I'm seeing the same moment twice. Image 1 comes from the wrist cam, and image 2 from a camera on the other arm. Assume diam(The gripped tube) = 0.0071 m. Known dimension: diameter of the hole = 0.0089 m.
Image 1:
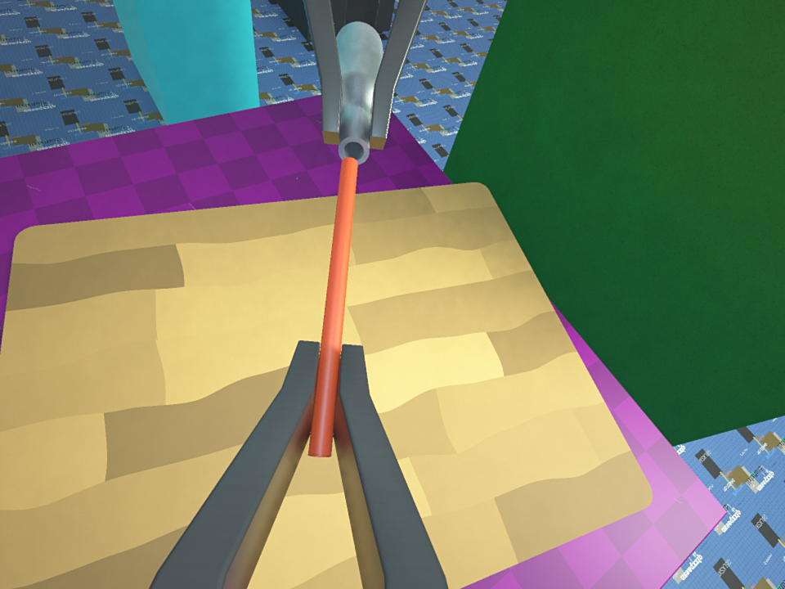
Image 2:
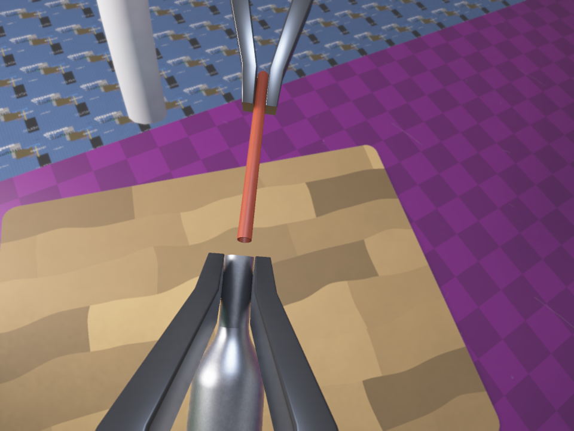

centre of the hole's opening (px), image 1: (353, 151)
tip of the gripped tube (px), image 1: (349, 163)
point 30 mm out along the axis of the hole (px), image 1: (352, 189)
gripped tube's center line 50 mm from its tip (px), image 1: (339, 262)
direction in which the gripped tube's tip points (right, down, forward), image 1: [0.03, -0.89, 0.46]
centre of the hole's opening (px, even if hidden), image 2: (239, 256)
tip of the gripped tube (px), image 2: (244, 239)
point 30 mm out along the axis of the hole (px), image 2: (244, 194)
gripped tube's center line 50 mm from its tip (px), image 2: (253, 157)
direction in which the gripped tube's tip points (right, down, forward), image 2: [-0.04, 0.88, -0.47]
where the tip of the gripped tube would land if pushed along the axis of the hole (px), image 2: (242, 256)
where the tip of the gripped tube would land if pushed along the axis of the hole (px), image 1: (350, 153)
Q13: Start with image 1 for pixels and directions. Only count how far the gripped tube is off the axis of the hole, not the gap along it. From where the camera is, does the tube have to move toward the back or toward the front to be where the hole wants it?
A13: front
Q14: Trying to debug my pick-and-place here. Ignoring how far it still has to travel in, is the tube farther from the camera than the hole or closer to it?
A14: Farther
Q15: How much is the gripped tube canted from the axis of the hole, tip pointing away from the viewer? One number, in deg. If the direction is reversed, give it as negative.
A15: -16
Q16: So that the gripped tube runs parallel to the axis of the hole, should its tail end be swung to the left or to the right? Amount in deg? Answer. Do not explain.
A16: right, 2°
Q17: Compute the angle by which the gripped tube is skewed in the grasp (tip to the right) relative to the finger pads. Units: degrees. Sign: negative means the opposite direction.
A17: 0
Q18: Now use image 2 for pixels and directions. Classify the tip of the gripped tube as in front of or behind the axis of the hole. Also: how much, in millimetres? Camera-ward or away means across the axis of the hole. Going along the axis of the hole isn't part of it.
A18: behind, 1.5 mm
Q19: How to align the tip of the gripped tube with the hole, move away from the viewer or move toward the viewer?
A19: toward
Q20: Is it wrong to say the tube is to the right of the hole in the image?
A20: No
